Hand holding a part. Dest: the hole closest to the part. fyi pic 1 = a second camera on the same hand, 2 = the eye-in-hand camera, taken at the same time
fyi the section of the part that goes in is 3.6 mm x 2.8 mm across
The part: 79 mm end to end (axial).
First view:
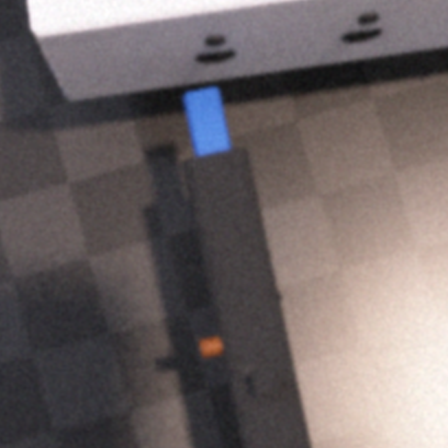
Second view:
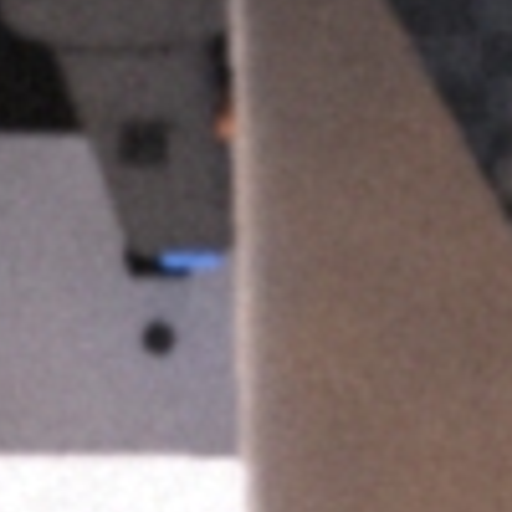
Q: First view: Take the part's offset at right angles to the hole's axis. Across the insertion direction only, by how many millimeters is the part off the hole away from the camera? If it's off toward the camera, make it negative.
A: -0.6 mm
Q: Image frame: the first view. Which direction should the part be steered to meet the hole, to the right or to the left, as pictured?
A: It should be steered to the right.
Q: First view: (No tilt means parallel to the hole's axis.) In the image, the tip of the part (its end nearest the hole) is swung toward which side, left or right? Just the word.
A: left
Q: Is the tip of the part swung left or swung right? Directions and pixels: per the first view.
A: It's swung left.
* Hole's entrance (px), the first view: [215, 56]
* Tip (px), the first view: [200, 93]
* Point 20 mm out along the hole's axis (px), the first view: [244, 257]
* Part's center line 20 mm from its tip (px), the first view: [244, 294]
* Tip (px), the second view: [192, 249]
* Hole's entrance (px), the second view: [159, 256]
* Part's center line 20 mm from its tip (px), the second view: [161, 140]
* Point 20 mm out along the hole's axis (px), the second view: [151, 150]
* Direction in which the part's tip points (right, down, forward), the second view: [0.09, 0.36, 0.93]
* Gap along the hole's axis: 3.6 mm
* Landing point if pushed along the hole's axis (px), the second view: [192, 266]
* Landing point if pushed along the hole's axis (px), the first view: [195, 57]
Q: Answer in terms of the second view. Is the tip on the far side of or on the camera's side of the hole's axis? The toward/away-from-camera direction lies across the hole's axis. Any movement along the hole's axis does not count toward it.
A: Camera's side
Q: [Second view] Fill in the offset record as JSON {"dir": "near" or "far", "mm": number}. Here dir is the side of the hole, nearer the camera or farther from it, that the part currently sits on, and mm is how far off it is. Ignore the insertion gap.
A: {"dir": "near", "mm": 0.7}
